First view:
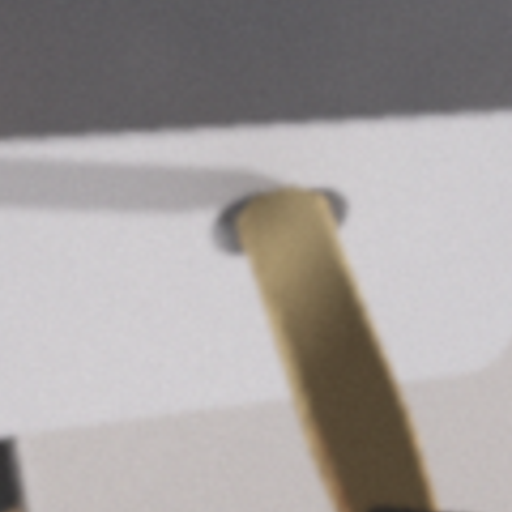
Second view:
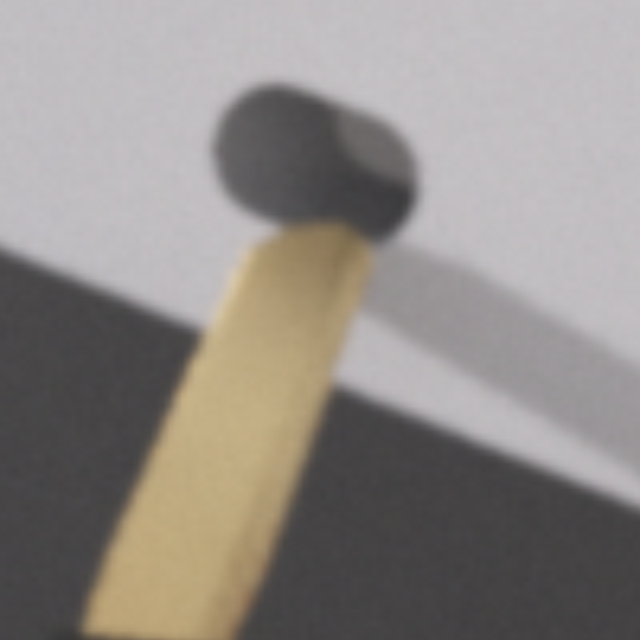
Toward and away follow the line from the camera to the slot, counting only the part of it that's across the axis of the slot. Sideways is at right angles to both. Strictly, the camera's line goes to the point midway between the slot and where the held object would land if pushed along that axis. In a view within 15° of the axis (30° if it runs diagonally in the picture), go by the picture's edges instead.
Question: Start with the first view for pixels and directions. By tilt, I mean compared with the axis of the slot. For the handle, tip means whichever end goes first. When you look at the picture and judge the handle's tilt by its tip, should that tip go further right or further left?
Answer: The tip should go further left.
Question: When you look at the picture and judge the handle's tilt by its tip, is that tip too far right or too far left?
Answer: The tip is too far right.
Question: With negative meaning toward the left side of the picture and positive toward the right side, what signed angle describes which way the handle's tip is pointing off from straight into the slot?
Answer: +2°
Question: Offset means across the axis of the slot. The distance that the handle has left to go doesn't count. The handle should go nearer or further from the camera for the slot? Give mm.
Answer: Further, 6 mm.
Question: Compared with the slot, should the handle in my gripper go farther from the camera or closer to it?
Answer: It should go farther from the camera.
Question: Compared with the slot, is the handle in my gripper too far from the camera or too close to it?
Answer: It's too close to the camera.
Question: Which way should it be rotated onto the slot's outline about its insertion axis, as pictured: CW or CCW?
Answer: CW
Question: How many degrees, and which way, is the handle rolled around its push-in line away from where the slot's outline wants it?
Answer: 24° counterclockwise.
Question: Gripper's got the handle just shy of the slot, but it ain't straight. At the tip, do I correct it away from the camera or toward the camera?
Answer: Toward
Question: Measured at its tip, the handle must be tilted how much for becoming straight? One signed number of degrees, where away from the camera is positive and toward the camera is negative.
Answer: -20°
